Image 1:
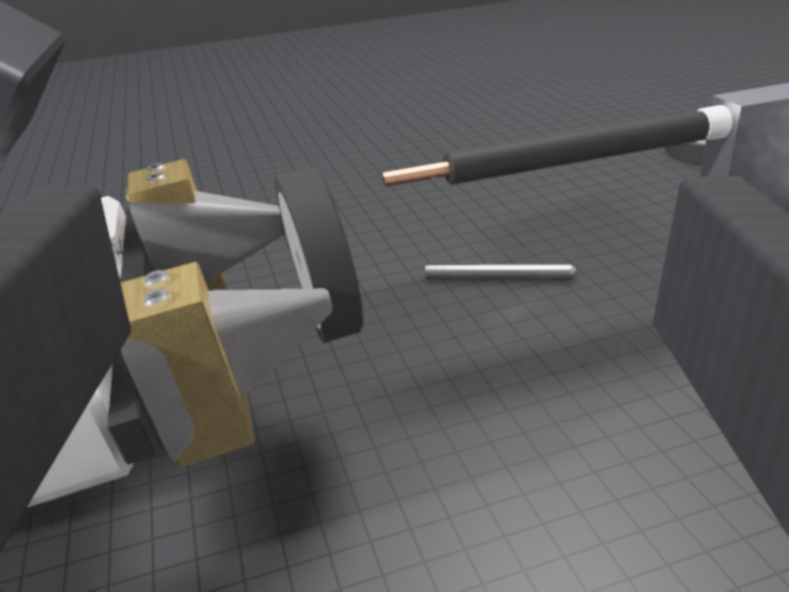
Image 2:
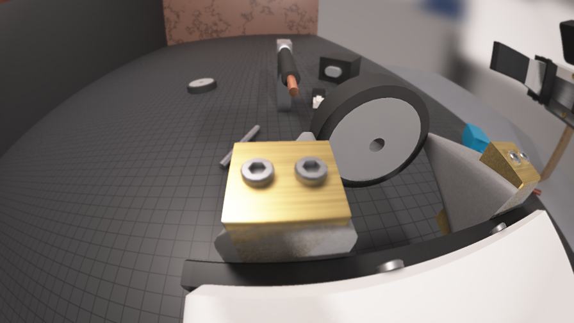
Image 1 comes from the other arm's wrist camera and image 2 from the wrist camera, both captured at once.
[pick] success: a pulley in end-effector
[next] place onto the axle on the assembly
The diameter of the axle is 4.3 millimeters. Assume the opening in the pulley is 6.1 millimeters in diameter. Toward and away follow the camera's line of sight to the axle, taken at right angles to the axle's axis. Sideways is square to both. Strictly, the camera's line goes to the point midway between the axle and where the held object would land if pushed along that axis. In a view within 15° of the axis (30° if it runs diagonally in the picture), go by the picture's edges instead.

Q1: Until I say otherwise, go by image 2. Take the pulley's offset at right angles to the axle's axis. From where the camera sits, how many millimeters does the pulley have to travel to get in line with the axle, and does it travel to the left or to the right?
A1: 20 mm, to the left
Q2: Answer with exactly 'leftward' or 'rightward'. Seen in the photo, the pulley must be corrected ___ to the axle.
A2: leftward
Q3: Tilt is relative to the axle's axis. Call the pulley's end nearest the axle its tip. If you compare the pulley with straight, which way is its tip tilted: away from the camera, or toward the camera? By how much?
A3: Toward the camera, 5 degrees
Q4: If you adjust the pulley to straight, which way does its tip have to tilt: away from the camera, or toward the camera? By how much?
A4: Away from the camera, 5 degrees
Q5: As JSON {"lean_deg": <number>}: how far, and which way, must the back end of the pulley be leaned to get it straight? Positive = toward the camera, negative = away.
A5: {"lean_deg": 5}
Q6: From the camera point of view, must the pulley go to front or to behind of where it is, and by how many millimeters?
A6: To front, 19 mm
